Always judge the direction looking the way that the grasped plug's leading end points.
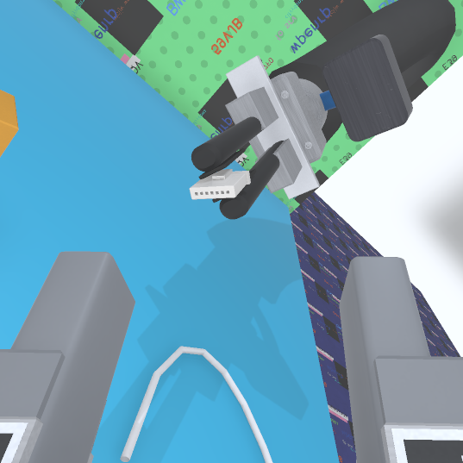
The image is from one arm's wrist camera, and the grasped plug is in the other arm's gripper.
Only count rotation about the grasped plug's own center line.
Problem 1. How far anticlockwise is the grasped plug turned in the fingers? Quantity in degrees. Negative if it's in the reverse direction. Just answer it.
20.6
